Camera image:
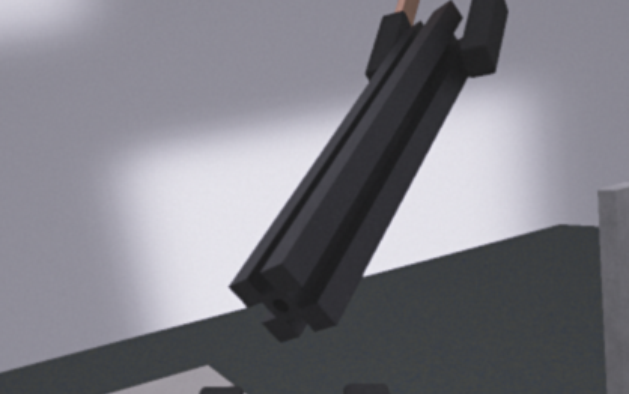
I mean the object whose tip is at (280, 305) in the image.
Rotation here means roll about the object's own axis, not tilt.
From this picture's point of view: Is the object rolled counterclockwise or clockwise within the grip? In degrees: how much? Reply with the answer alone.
counterclockwise, 19 degrees
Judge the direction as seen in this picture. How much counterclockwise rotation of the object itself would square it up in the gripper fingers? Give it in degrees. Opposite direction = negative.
-19
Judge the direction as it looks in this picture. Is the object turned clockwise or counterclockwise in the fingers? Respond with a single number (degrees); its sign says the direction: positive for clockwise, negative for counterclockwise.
-19
